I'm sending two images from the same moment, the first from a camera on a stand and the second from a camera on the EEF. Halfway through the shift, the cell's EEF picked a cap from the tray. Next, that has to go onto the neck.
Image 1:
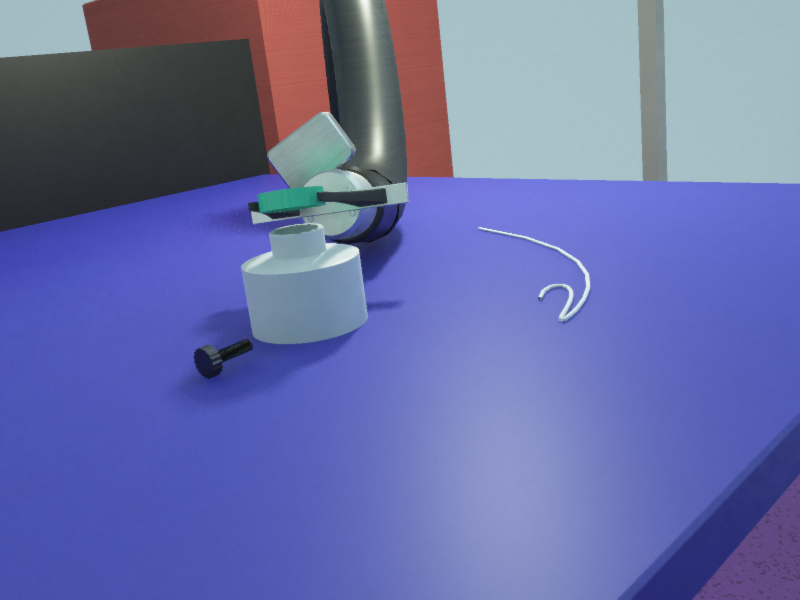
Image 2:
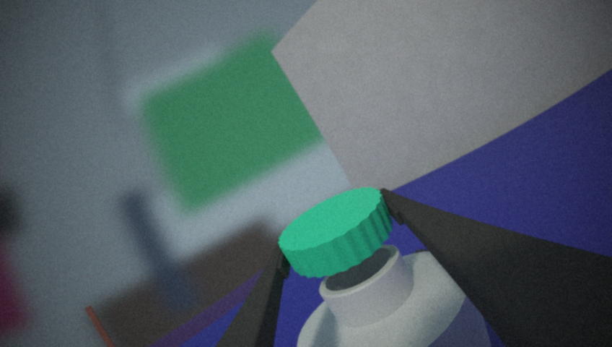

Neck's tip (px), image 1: (296, 229)
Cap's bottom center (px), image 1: (293, 208)
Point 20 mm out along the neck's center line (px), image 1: (291, 199)
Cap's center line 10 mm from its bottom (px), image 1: (290, 193)
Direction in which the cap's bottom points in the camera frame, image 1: [0.13, 0.99, 0.08]
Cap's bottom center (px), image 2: (341, 240)
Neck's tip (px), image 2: (357, 268)
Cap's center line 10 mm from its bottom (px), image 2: (330, 219)
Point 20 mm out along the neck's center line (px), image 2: (333, 227)
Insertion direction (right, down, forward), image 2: [0.49, 0.87, -0.05]
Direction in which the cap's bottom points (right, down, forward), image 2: [0.46, 0.87, 0.15]
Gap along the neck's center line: 14 mm
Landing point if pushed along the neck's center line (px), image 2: (357, 268)
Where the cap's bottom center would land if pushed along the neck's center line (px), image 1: (296, 229)
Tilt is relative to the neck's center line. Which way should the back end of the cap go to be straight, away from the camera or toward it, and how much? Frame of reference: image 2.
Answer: Away from the camera, 12 degrees.
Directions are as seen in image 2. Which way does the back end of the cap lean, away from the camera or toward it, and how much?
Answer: Toward the camera, 12 degrees.
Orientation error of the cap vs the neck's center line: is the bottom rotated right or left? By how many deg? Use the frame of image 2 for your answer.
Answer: Left, 2 degrees
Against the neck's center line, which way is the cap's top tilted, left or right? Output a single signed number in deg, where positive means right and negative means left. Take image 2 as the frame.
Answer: +2
